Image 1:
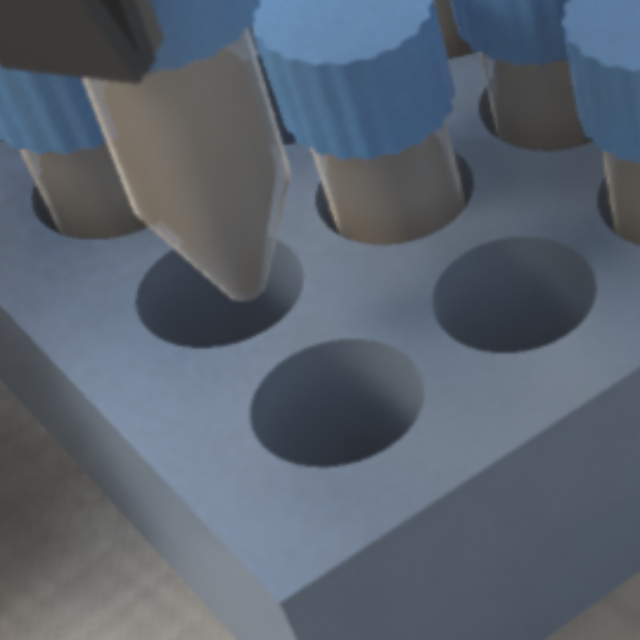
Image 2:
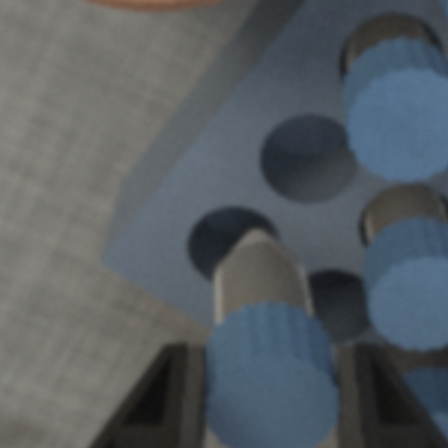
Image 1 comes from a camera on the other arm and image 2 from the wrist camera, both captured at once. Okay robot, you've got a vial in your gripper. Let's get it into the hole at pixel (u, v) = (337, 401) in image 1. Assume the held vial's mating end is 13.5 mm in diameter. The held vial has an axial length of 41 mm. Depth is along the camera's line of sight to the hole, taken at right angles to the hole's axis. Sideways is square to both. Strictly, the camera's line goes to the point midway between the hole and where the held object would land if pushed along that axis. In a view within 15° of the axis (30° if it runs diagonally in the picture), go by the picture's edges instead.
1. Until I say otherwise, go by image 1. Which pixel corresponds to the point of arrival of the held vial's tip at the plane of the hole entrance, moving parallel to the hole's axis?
(275, 361)

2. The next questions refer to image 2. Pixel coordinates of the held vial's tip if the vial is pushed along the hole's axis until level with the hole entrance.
(257, 208)

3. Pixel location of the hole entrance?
(234, 247)

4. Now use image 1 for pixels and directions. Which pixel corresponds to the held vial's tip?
(246, 288)

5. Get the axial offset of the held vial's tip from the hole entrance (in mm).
10

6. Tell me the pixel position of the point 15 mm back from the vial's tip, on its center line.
(202, 159)

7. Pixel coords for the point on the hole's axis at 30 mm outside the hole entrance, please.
(250, 162)

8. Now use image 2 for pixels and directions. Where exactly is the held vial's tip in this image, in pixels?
(256, 239)

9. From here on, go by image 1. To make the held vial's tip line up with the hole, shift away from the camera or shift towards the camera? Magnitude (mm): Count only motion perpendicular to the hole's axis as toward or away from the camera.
8 mm towards

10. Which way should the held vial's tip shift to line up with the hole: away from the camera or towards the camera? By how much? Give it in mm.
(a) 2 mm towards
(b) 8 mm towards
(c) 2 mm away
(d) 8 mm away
b

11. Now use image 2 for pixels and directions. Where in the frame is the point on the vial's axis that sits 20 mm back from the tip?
(263, 311)

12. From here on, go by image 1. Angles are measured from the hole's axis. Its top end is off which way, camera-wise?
Away from the camera.

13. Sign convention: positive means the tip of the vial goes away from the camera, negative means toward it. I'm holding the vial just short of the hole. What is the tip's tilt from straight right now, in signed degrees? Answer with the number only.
-2.9

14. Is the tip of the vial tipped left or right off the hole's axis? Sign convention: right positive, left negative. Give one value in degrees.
-2.0

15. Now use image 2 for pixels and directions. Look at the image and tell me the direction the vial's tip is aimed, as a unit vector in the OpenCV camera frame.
[-0.06, -0.49, 0.87]
